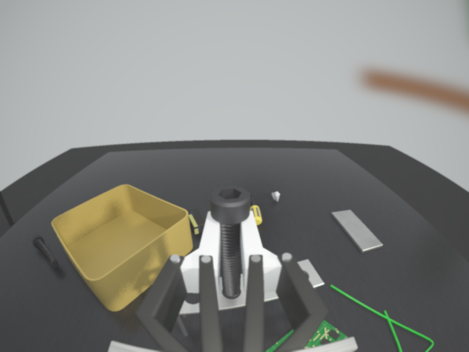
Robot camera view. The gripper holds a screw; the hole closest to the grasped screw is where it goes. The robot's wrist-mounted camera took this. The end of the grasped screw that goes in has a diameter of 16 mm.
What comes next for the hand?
It's lined up and straight, so push it straight in.
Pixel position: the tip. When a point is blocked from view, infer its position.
(231, 290)
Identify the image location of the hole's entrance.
(231, 291)
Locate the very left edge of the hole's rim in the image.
(221, 291)
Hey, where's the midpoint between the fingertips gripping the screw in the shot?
(230, 224)
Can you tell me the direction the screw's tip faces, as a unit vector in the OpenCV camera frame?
[0.00, 0.91, 0.41]
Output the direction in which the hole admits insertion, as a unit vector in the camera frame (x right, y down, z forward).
[0.00, 0.91, 0.41]
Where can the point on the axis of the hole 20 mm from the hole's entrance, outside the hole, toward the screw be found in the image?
(231, 278)
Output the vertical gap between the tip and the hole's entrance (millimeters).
2 mm
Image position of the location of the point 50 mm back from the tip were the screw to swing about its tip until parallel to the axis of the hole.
(230, 251)
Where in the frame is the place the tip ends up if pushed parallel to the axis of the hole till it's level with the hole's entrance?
(231, 291)
